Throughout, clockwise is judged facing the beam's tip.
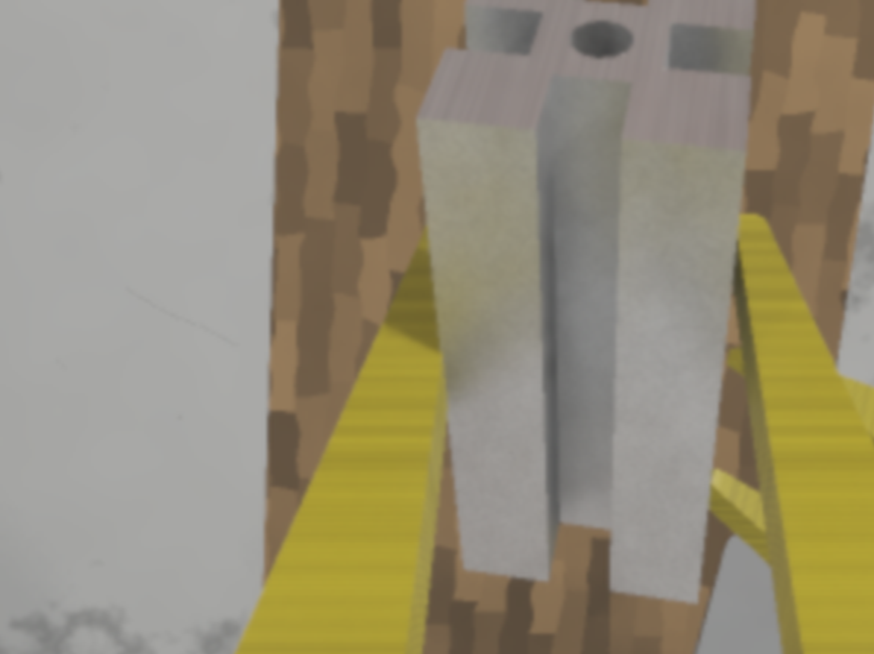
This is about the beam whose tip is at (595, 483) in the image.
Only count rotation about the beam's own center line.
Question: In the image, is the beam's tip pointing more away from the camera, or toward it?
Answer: away

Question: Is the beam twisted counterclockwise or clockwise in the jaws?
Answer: counterclockwise
